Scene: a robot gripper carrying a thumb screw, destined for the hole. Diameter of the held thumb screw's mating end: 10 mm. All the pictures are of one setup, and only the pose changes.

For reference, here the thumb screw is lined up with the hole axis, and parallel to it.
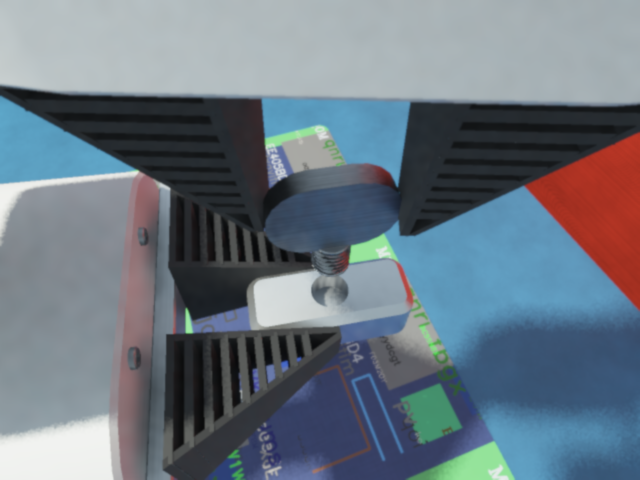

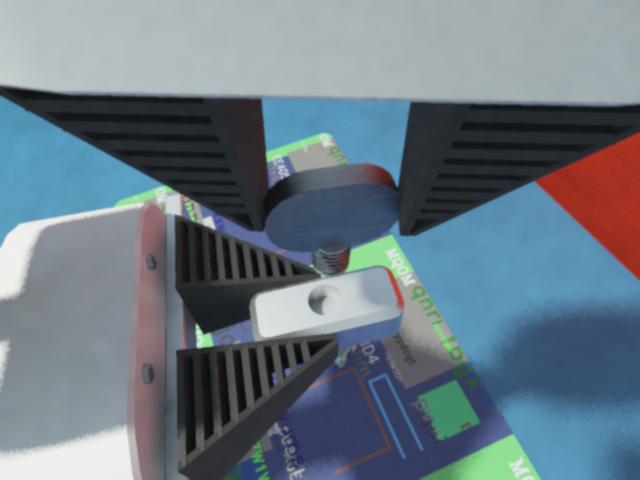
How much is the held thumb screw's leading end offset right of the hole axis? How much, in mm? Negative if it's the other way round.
2.8
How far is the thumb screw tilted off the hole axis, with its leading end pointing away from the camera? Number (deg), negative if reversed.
1
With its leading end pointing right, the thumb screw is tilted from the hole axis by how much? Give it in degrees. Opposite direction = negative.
-4
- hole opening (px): [325, 299]

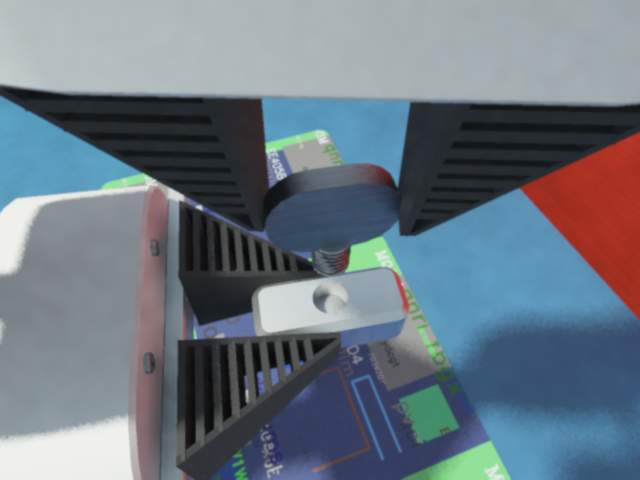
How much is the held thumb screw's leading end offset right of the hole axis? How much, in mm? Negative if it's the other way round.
-0.2
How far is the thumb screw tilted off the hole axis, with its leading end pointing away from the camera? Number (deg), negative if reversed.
0
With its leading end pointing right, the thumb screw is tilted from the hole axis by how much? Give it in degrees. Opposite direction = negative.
0
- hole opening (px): [330, 297]

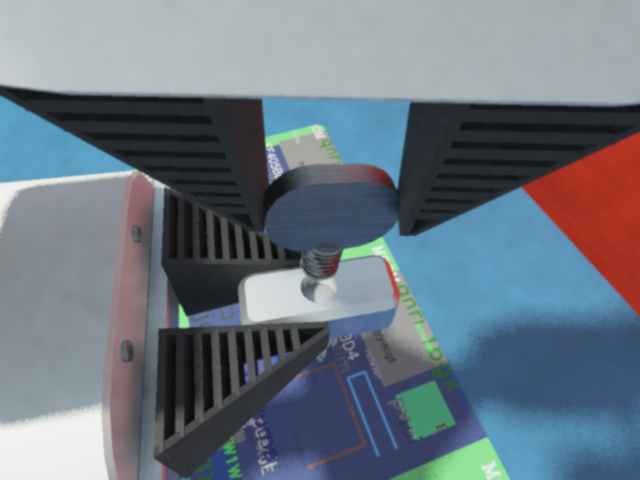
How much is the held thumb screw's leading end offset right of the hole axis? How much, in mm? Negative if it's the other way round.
0.1
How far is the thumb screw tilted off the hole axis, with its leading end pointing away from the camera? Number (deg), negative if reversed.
-5
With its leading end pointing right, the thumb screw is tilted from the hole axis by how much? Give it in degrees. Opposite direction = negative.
-8
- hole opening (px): [318, 286]

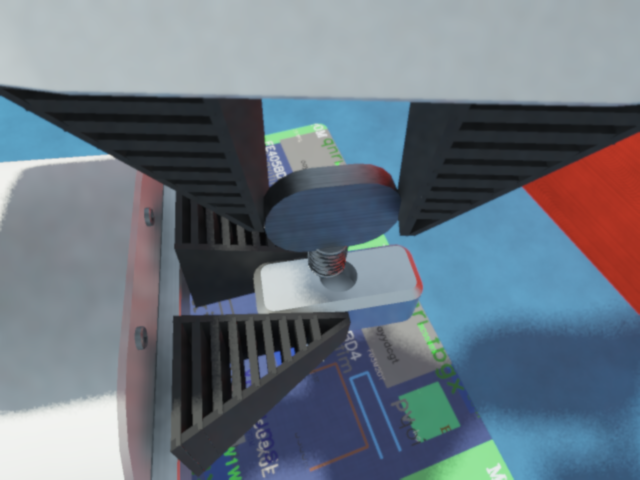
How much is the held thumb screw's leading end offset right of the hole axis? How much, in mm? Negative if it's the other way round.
-3.4
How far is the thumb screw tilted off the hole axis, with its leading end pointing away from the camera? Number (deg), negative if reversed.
-1
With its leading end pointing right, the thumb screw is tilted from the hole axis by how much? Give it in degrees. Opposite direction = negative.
-2
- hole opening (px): [338, 275]

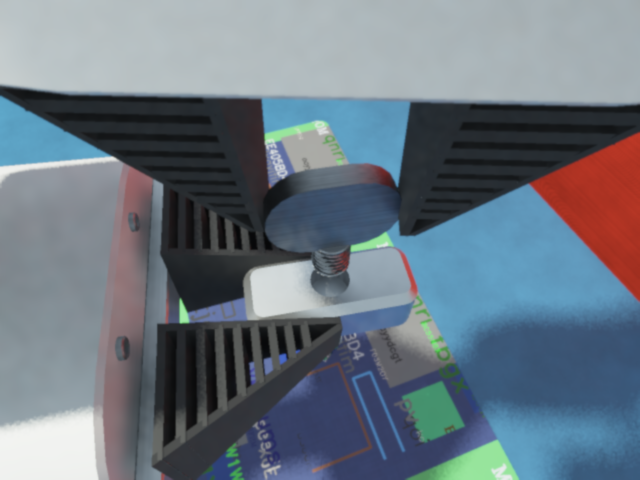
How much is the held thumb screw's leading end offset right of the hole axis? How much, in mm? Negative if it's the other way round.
0.0
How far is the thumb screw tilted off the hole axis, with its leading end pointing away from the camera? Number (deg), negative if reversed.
0
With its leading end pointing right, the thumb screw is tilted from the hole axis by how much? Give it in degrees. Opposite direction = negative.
0
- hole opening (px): [330, 279]

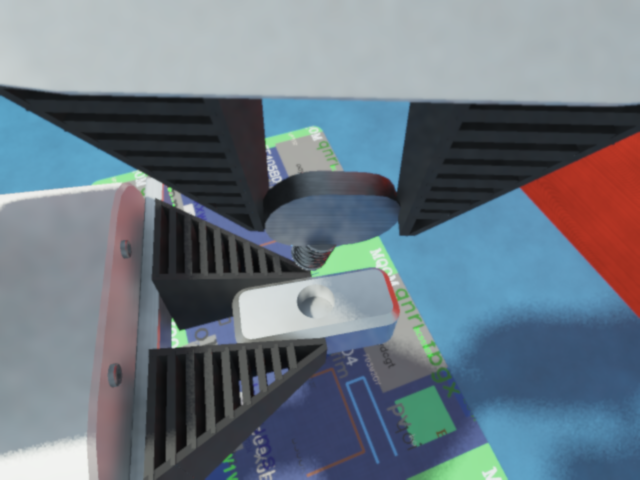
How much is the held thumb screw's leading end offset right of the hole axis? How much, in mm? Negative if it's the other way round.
-1.3
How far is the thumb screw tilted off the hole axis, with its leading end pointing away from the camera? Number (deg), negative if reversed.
6
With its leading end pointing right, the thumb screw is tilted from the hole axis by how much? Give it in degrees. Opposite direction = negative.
-15
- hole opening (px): [315, 300]

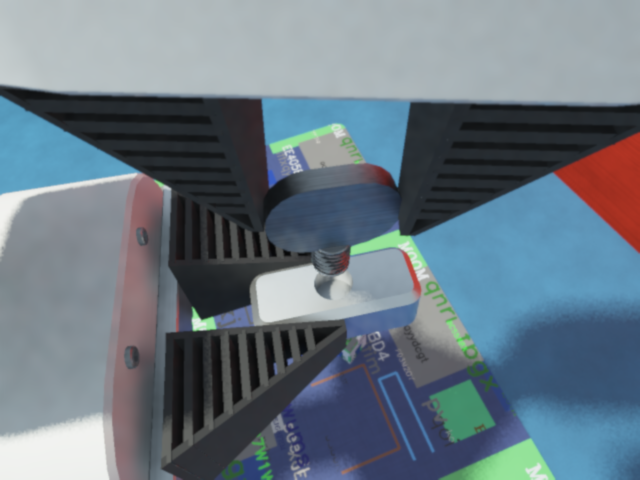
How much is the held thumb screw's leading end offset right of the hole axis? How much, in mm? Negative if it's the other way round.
0.0
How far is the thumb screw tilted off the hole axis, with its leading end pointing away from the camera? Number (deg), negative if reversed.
1
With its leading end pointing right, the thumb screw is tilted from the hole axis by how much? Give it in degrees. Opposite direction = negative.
-5
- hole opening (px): [333, 282]
